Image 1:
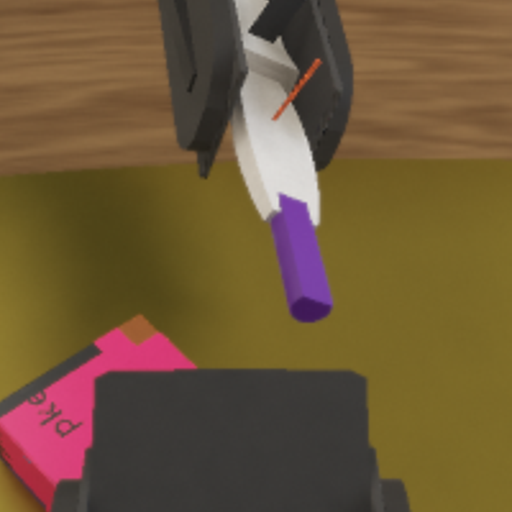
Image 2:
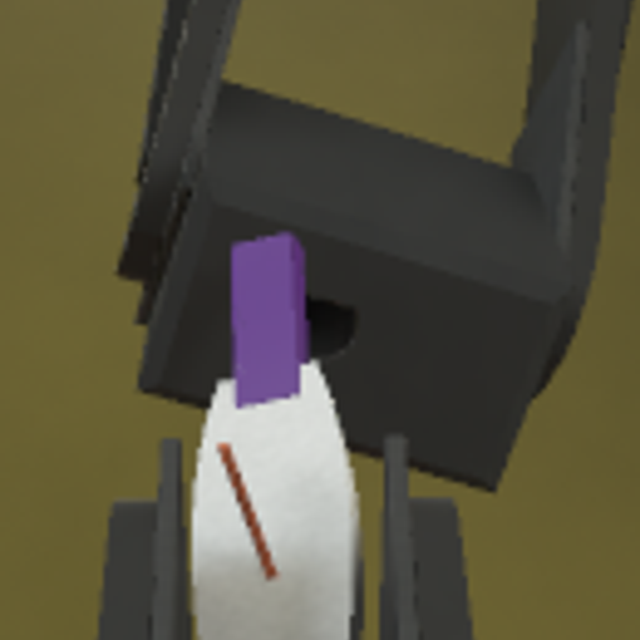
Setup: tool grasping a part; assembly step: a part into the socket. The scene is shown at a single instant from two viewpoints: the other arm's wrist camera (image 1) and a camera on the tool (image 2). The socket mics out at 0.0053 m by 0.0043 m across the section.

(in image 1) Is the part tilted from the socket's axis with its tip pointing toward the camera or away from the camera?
Toward
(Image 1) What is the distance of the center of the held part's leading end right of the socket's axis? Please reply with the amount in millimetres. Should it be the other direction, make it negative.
5.9
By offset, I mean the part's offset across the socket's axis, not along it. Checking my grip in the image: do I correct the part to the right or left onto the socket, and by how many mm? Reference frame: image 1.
Left, 5.9 mm
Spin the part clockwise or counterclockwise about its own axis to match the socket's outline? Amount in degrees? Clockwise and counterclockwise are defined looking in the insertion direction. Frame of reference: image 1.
Clockwise, 32°
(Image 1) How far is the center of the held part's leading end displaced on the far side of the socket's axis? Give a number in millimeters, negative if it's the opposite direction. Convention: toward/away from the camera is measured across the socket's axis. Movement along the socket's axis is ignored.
-5.8
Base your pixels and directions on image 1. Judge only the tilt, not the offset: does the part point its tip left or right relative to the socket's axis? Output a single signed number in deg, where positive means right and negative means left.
8
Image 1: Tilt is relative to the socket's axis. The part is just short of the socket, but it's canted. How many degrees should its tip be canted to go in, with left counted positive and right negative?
+8°
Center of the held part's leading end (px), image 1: (311, 308)
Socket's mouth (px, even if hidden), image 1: (257, 391)
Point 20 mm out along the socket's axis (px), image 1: (255, 227)
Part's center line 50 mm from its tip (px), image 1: (246, 43)
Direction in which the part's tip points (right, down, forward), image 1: [0.12, 0.86, -0.50]
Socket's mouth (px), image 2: (318, 323)
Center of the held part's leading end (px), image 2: (267, 253)
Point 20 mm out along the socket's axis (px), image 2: (322, 436)
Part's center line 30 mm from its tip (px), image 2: (278, 584)
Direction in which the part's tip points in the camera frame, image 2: [-0.01, -0.74, 0.67]
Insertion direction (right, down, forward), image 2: [0.02, -0.48, 0.88]
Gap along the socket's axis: 6.9 mm
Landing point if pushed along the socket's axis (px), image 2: (268, 221)
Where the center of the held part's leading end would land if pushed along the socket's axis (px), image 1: (313, 370)
